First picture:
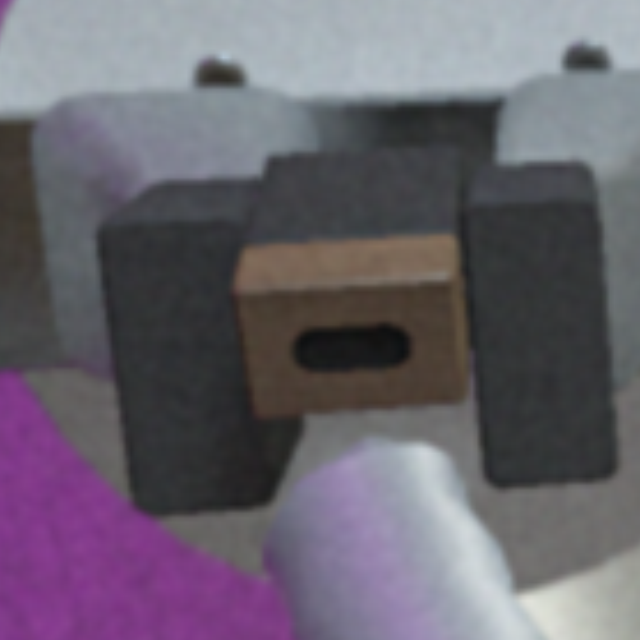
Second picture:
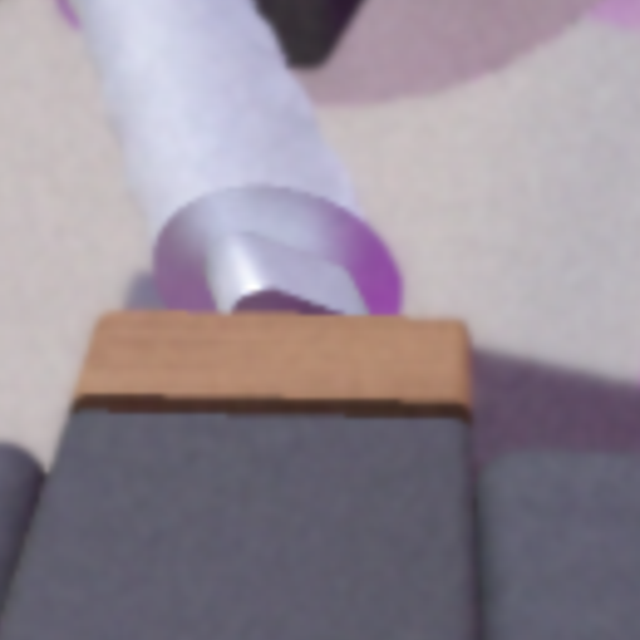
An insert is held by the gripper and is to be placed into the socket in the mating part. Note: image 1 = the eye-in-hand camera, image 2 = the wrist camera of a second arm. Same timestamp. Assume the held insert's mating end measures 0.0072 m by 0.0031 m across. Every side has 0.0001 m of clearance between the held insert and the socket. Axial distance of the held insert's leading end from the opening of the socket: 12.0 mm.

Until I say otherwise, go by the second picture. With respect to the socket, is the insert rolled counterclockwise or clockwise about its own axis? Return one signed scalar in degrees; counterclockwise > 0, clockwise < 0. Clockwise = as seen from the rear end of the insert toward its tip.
26

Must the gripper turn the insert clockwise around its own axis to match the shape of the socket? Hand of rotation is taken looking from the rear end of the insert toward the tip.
yes

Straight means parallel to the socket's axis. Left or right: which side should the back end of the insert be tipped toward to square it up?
Right

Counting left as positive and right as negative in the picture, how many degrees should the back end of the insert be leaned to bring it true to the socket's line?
-15°

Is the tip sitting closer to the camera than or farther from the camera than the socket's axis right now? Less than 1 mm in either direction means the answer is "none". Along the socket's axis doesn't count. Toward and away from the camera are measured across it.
farther

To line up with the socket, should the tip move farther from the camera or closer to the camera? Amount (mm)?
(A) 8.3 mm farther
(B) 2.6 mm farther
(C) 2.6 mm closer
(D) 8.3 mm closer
C

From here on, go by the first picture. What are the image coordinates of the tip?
(343, 478)

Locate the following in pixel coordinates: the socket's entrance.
(352, 348)

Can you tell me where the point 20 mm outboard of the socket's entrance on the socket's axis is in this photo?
(331, 508)

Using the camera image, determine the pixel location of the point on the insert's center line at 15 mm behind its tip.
(400, 607)

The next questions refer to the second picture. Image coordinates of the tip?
(303, 335)

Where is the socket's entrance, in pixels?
(282, 427)

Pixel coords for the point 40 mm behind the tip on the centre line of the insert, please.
(170, 19)

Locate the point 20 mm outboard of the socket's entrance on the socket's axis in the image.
(312, 197)

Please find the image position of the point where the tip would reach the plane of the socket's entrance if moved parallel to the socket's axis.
(284, 492)

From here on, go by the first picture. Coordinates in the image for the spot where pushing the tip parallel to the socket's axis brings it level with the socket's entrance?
(355, 385)
